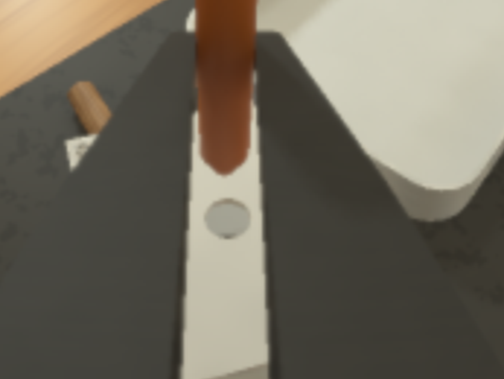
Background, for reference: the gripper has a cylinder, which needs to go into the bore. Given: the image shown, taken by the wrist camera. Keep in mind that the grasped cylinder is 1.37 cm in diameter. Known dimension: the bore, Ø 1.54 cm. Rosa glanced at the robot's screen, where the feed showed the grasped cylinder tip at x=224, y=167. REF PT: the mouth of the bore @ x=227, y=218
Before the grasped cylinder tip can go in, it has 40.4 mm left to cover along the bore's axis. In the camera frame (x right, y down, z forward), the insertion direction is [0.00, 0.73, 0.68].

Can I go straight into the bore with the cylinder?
No. Move the cylinder 1.1 mm to the right and 7.4 mm away from the viewer. Then push it straight in.
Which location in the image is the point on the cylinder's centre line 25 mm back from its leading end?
x=224, y=111
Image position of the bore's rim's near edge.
x=227, y=238
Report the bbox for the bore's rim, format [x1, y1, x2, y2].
[204, 198, 251, 238]
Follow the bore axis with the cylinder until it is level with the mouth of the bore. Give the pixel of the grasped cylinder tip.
x=224, y=237
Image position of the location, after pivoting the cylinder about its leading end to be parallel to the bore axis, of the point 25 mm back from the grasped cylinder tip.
x=224, y=111
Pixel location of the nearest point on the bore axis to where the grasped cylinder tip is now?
x=228, y=145
